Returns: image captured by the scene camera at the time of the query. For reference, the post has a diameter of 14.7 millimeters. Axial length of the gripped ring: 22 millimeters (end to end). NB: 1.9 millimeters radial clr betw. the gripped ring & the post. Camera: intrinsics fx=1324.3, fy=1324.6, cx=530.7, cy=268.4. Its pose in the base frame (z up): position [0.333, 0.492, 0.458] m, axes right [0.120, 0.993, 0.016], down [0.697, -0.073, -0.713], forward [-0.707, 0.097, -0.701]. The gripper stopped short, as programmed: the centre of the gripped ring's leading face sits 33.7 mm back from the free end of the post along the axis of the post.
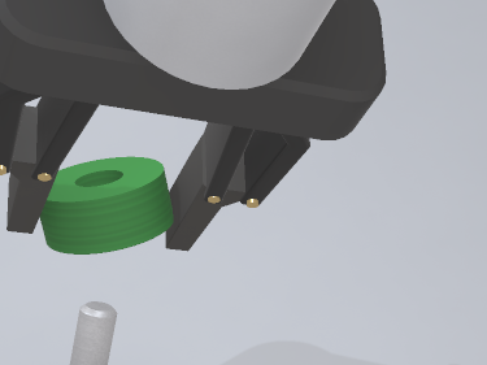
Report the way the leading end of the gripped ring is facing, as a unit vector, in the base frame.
[0.36, 0.06, -0.93]
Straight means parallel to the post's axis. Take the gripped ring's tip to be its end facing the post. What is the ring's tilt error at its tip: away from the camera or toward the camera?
The tip is off by 4° away from the camera.
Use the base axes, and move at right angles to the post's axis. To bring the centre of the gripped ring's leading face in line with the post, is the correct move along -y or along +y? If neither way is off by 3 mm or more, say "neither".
neither
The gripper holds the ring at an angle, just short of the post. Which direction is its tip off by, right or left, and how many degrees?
Right, 21 degrees
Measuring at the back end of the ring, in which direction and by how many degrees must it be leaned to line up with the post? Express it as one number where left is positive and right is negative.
-21°
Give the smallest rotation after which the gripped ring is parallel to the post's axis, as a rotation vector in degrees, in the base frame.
[-19, -6, -8]
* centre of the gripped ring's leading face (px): (111, 229)
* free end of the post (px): (99, 306)
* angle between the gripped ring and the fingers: 48°
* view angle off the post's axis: 70°
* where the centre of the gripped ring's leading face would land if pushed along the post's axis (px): (96, 307)
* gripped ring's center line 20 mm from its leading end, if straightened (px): (119, 181)
